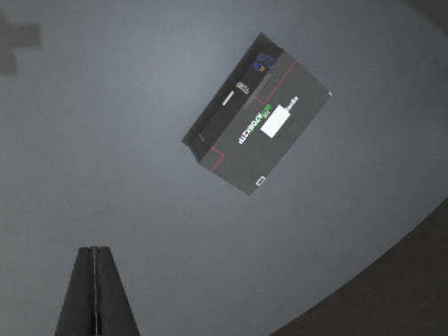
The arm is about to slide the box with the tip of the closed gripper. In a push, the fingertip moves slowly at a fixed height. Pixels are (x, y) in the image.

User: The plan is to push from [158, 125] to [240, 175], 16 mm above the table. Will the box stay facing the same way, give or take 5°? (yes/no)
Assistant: no
